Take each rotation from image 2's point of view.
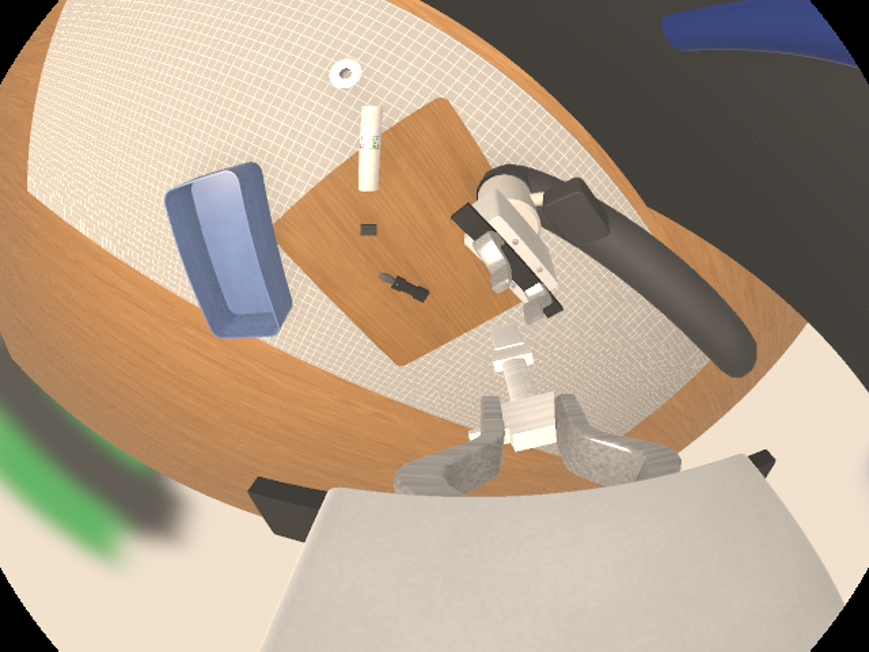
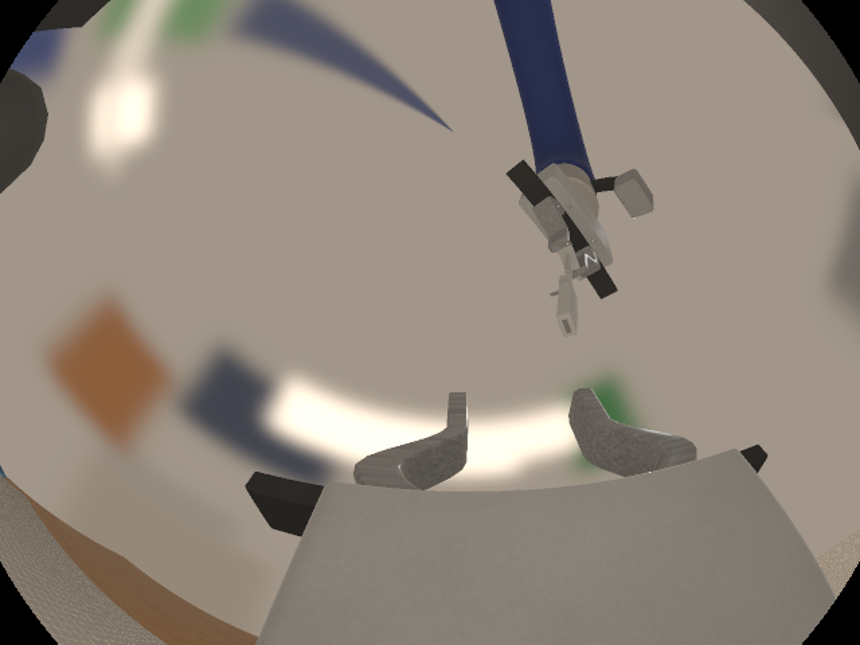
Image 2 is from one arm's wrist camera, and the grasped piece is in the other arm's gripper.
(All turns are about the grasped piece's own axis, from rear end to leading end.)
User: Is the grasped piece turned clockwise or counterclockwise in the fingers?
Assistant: clockwise
